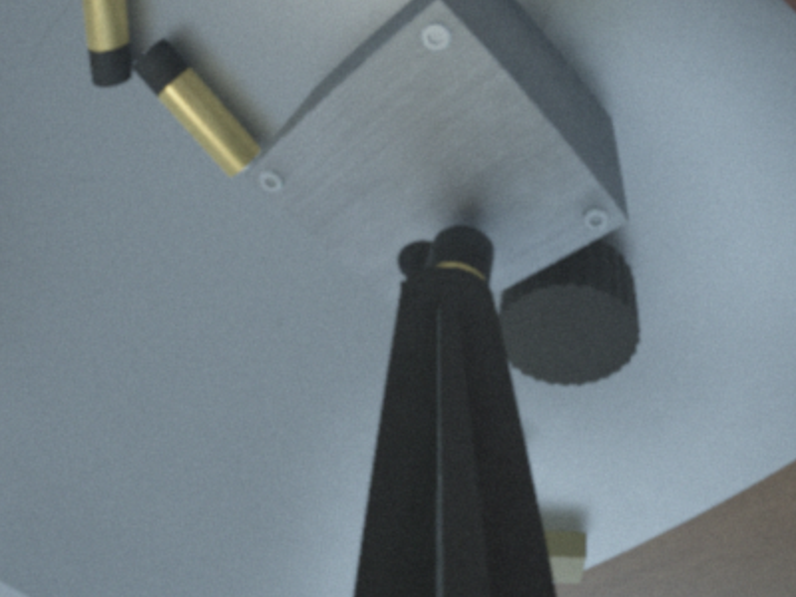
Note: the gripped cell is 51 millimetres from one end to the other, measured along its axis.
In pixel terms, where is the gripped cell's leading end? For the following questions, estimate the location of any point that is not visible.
(463, 249)
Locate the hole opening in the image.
(427, 264)
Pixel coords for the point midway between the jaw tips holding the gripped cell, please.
(441, 315)
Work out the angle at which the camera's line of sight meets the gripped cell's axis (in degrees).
39 degrees
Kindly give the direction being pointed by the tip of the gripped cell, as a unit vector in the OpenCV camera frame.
[0.16, -0.68, 0.71]
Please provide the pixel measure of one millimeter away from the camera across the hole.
3.1
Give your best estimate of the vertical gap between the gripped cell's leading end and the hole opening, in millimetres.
5.6 mm
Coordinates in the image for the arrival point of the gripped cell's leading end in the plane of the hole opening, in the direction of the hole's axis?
(466, 234)
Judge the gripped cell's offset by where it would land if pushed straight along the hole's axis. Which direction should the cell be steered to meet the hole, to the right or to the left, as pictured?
It should be steered to the left.
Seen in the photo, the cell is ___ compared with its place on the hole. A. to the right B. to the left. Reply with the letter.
A
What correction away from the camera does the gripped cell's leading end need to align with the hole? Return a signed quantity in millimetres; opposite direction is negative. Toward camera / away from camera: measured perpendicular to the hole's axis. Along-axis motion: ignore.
11.7
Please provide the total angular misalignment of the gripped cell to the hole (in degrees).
0 degrees
